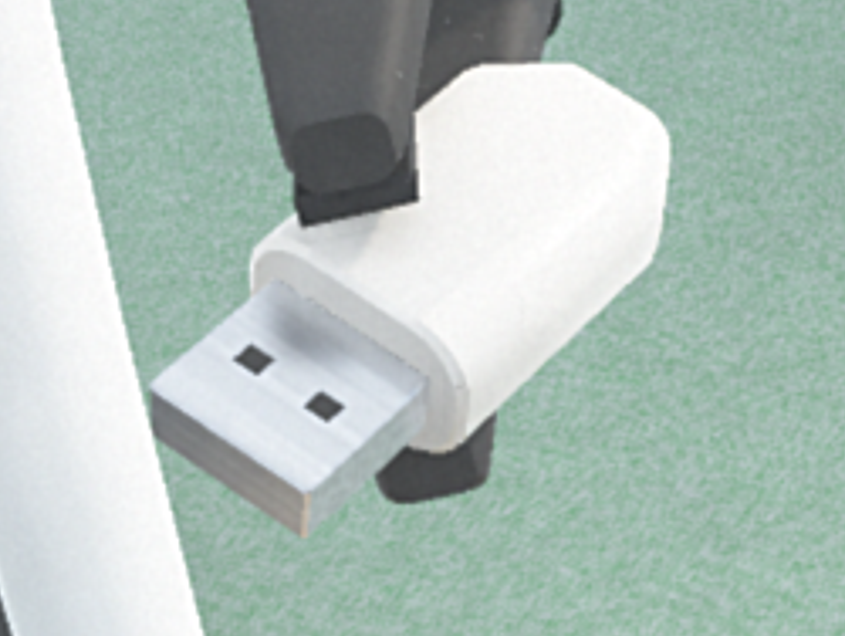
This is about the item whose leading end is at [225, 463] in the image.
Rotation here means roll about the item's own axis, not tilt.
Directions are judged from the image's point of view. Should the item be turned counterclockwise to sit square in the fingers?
yes
